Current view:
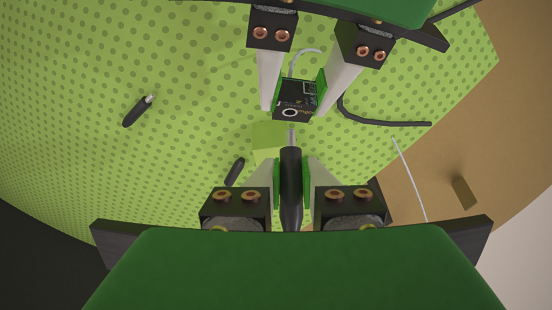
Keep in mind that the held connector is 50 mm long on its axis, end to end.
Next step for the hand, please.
It's lined up and straight, so guide it straight in.
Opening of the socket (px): [289, 112]
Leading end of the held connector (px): [290, 130]
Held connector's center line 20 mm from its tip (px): [290, 168]
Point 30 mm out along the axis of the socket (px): [290, 167]
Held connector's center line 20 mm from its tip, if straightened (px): [290, 168]
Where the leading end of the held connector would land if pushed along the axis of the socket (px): [289, 112]
